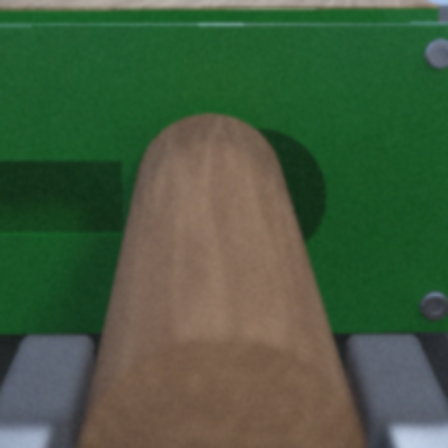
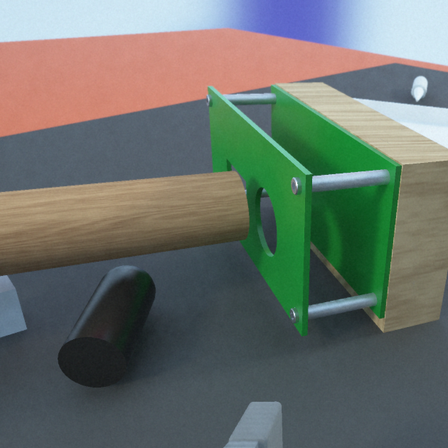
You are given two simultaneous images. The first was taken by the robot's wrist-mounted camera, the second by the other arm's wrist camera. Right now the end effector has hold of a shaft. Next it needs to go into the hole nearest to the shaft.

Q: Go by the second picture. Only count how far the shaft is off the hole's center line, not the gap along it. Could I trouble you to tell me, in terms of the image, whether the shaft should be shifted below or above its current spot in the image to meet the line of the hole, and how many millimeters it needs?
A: Below, 7.5 mm

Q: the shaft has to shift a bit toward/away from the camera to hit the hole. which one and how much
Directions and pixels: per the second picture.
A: toward, 6.1 mm
